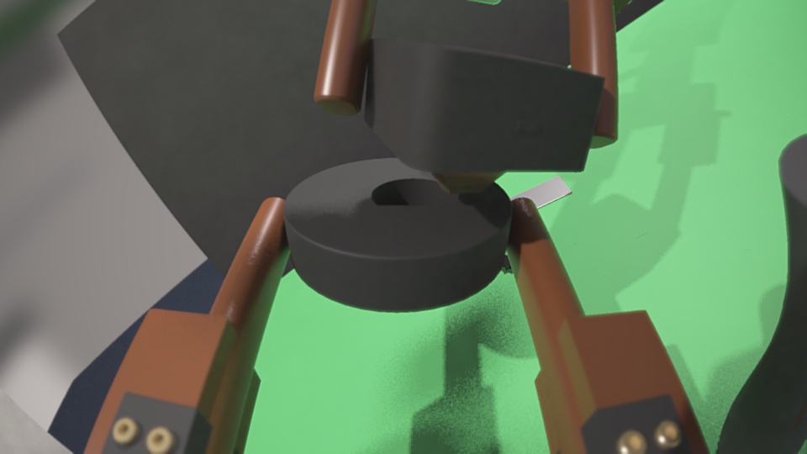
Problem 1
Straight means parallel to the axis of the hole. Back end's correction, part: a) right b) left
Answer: b
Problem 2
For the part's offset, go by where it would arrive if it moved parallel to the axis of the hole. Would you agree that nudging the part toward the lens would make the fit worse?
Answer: Yes
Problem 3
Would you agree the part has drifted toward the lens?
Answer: Yes
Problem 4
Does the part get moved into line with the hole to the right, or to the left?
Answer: left
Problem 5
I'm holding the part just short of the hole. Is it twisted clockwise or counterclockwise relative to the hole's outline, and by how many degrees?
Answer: Counterclockwise, 18 degrees.
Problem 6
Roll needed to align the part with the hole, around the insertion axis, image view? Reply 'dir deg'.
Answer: cw 18
